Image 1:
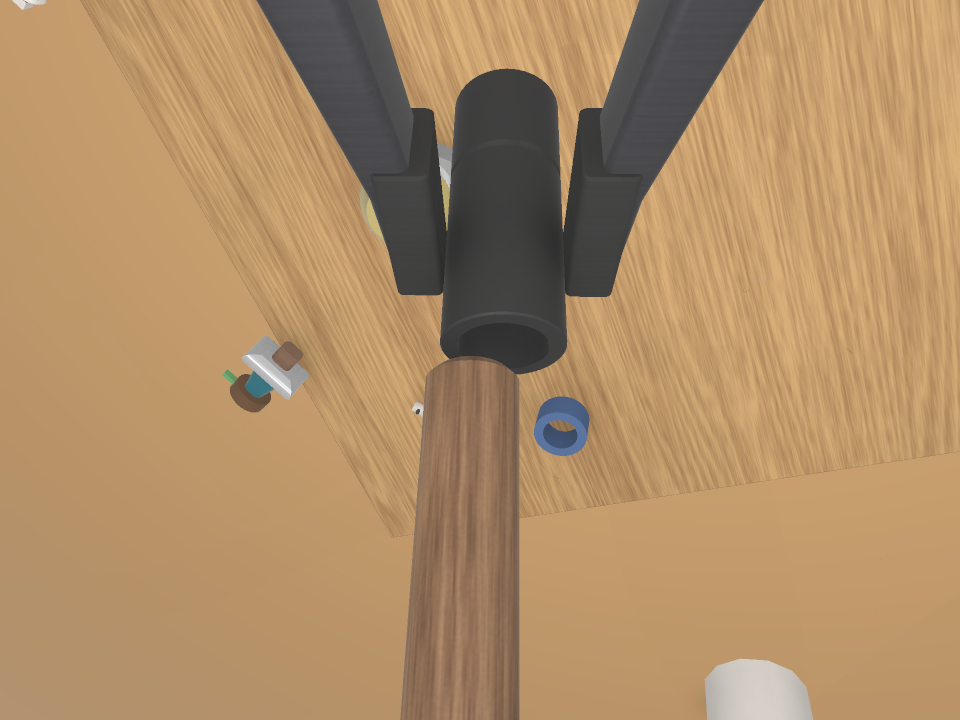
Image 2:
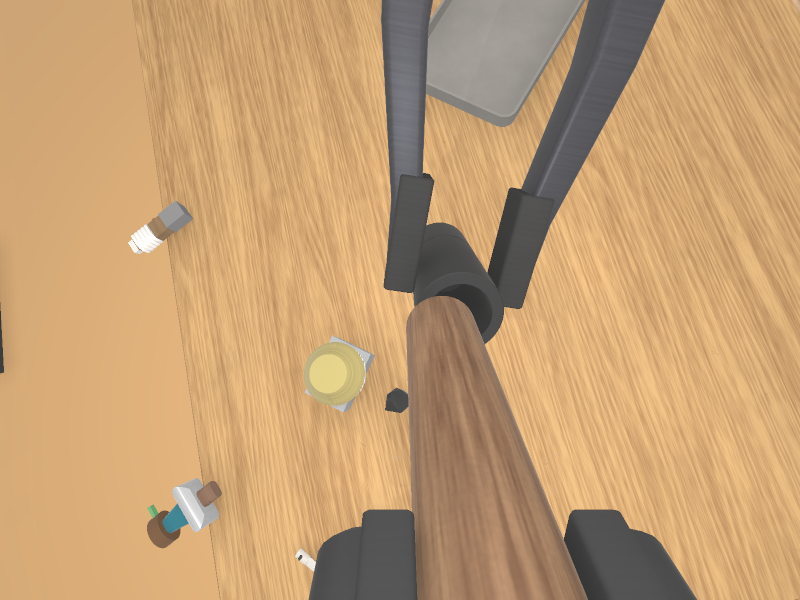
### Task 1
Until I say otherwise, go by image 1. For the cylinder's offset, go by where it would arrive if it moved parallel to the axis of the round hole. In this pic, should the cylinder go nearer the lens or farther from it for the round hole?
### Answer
Nearer

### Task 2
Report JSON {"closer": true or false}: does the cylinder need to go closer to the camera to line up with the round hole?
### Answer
{"closer": true}

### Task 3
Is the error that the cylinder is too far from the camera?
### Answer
Yes

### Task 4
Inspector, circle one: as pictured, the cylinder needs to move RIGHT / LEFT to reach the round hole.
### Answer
Right

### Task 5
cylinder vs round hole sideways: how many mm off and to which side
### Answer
6.2 mm, left
